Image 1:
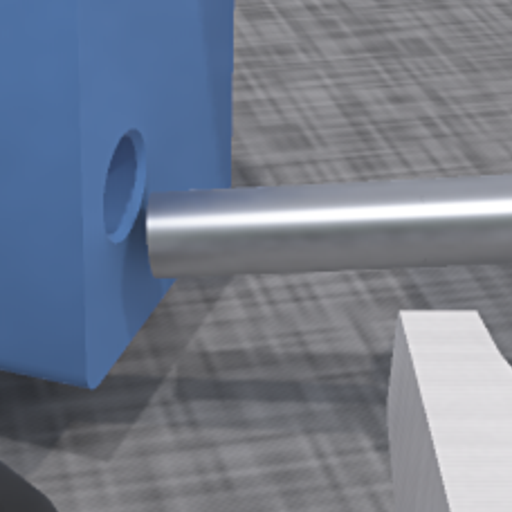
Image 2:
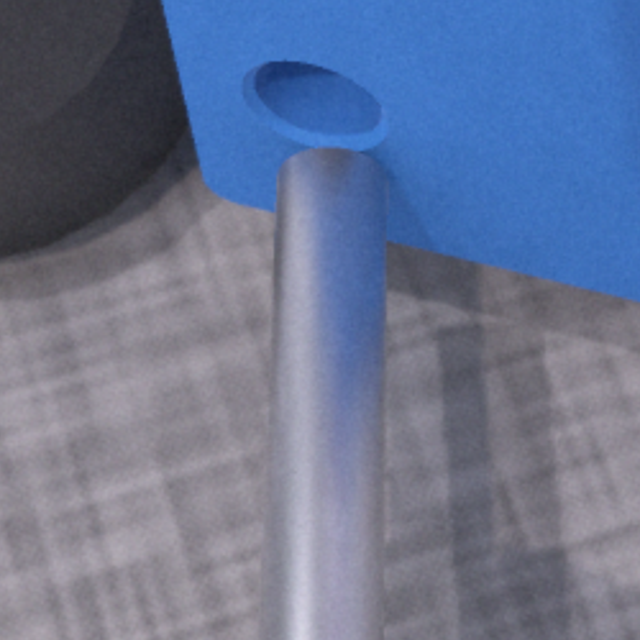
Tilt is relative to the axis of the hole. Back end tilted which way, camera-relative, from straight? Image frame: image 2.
Toward the camera.
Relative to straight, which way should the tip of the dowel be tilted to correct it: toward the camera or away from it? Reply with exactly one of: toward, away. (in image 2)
toward
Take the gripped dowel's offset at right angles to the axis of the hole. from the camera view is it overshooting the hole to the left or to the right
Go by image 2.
to the right
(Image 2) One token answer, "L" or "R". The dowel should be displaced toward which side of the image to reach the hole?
L
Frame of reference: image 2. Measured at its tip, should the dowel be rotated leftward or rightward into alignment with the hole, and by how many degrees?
Rightward, 12.5°
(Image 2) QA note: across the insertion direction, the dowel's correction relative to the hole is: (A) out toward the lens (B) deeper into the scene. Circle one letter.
A
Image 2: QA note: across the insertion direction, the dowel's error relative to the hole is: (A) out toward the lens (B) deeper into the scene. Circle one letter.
B
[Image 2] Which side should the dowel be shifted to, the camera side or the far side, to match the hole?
The camera side, 8.1 mm.
